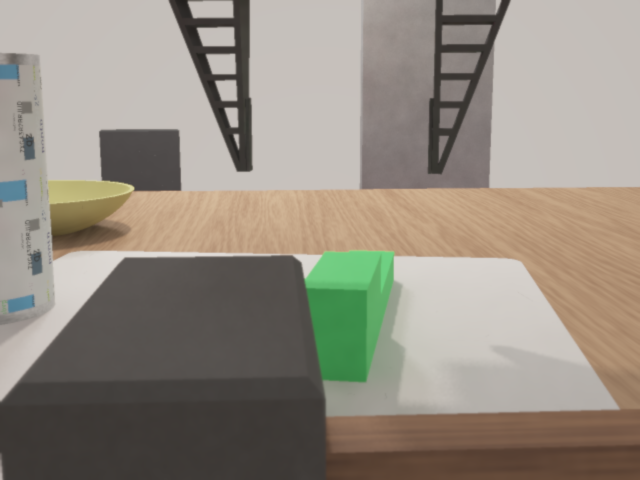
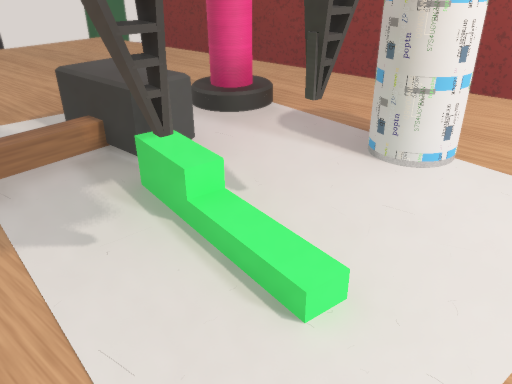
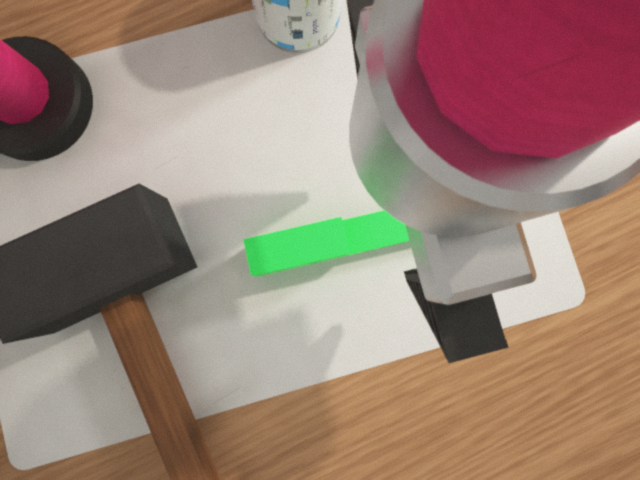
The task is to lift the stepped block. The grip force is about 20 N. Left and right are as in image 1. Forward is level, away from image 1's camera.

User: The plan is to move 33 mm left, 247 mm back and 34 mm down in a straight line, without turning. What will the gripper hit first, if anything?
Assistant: The mallet
